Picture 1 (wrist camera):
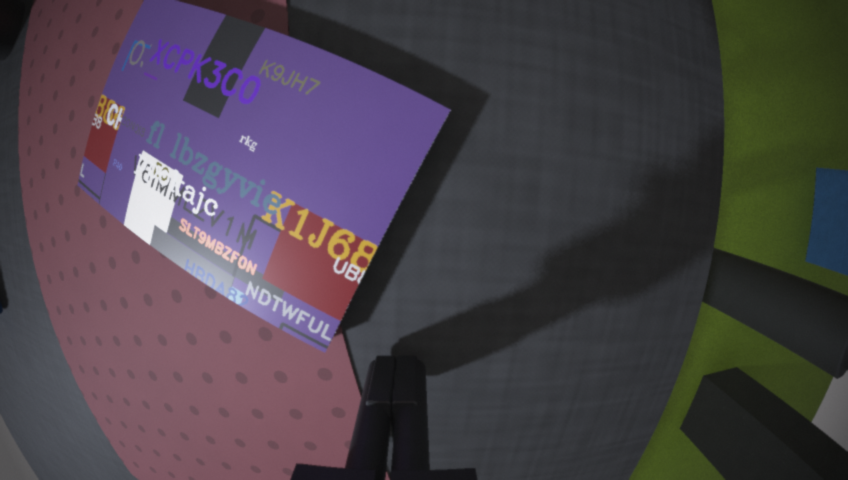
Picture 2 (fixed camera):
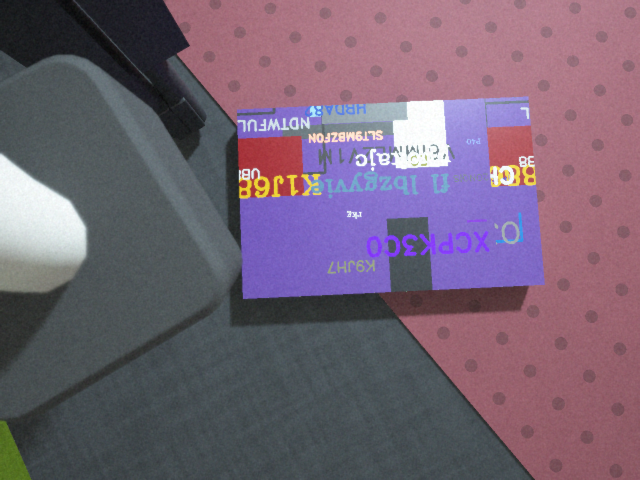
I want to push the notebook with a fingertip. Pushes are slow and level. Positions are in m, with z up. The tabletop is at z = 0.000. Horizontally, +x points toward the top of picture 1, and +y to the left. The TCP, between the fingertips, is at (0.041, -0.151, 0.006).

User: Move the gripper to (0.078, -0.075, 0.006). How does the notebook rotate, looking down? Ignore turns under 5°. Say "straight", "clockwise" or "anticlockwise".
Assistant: clockwise

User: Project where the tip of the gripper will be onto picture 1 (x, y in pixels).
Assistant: (214, 283)

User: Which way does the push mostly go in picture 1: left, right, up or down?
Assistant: left

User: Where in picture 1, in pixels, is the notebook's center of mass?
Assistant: (212, 147)

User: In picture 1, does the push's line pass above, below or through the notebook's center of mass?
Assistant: Below it
